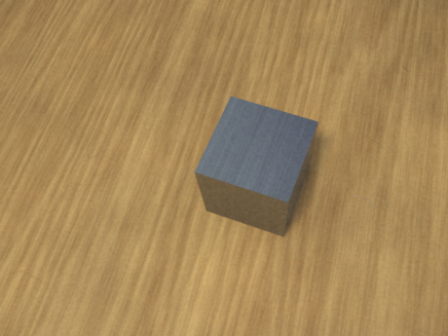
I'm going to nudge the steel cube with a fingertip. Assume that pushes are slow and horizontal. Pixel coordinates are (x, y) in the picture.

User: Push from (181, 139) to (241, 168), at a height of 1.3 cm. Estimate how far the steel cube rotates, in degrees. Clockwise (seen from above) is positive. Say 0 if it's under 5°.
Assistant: 0
